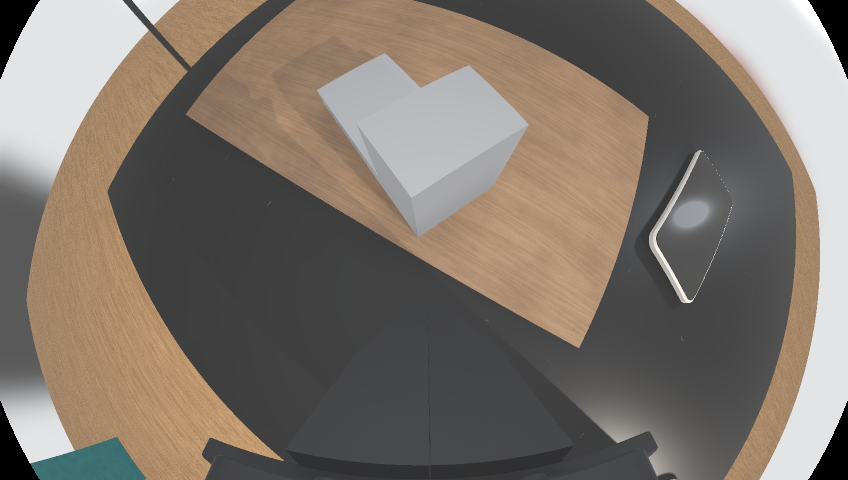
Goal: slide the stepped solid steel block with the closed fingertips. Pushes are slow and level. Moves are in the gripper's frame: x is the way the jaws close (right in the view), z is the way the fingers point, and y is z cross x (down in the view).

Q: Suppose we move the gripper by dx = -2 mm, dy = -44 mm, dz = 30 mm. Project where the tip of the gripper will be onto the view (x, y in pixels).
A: [419, 171]

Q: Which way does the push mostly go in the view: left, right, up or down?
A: up

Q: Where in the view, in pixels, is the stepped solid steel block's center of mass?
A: [416, 140]

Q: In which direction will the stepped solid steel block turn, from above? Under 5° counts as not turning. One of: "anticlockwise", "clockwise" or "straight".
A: straight

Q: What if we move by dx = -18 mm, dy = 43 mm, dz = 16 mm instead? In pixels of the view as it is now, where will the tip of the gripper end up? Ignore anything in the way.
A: [390, 363]

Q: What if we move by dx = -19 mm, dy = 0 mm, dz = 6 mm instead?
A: [374, 307]
